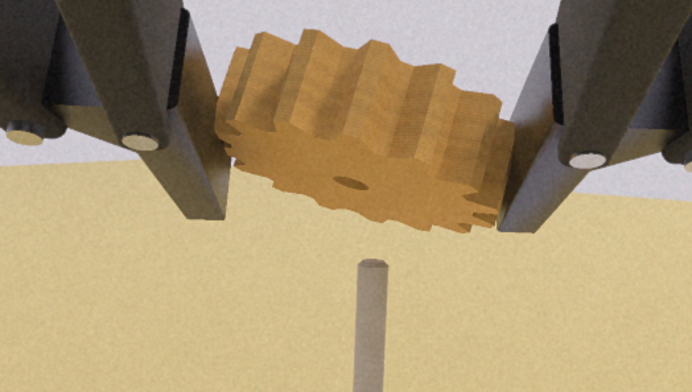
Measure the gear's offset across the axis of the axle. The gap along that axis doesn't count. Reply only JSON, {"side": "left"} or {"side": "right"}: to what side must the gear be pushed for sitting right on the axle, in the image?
{"side": "right"}

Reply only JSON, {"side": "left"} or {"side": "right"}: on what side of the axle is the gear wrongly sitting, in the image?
{"side": "left"}

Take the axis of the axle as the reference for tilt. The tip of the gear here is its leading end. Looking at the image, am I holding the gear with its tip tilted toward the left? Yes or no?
Yes

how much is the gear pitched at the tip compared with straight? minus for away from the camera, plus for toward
+20°
